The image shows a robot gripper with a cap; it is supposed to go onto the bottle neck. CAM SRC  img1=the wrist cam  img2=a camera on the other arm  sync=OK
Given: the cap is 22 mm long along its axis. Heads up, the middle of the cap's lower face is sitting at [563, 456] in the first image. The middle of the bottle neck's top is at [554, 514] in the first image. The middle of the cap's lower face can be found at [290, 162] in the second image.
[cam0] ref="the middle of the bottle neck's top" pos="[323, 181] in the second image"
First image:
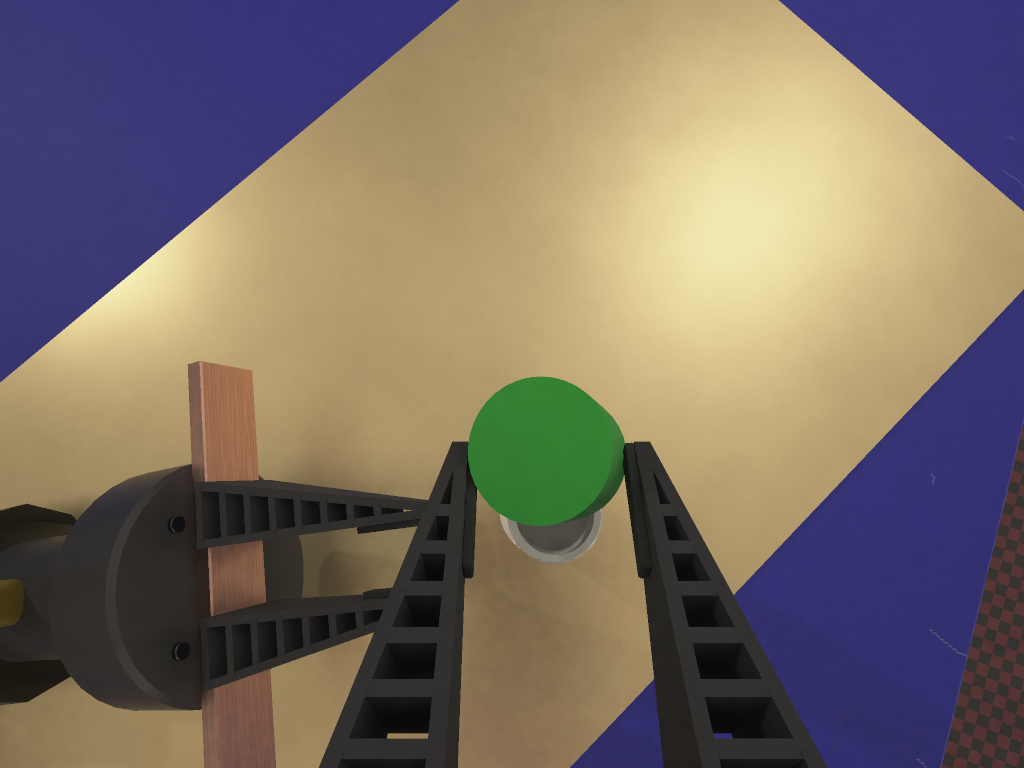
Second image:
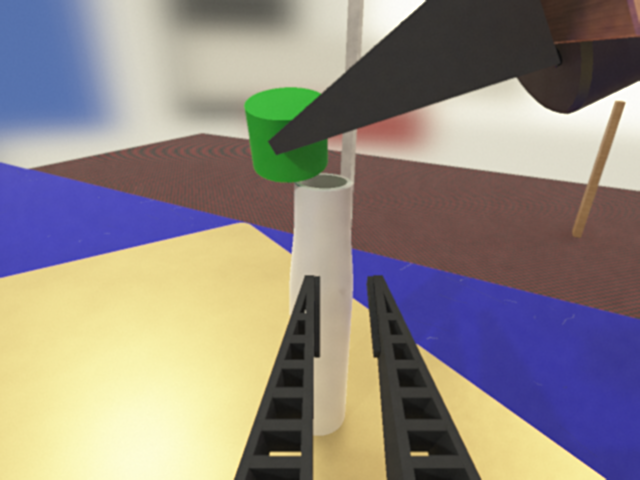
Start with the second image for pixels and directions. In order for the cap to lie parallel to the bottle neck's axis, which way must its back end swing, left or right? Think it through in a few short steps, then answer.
Leading end at [290, 162]
20 mm back along its center line: [286, 109]
If it were straight, that would be at [289, 104]
The difference has a component of 2.8 px left
At about 3.0 px/mm, that's 2.8 / 3.0 = 0.9 mm
Its back end leans asin(0.9 / 20) = 3° that way, so its leading end points right
Answer: right
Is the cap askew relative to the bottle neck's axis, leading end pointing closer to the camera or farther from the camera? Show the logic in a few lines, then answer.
If it were straight, the cap would be seen about 76° from end-on
It's seen about 60° from end-on
Its back end leans 76 - 60 = 16° closer to the camera, so its leading end points farther from the camera
Answer: farther
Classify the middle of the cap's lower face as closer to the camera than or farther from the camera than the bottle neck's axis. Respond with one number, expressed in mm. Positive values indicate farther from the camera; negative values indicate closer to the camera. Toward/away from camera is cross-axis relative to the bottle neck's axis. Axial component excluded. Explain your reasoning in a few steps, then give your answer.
Leading end at [290, 162], bottle neck at [323, 181]
Gap along the axis ≈ 5.7 mm
Pushed straight on, it lands at [291, 178]
Its miss has a component of 2.8 px farther from the camera
Scale that way ≈ 0.78 px/mm
Offset = 2.8 / 0.78 = 3.6 mm
Answer: 3.6
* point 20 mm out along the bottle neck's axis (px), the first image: [561, 517]
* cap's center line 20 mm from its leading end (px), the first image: [540, 450]
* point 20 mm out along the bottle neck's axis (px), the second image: [324, 124]
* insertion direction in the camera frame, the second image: [-0.02, 0.90, 0.43]
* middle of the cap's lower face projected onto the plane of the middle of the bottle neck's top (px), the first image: [561, 458]
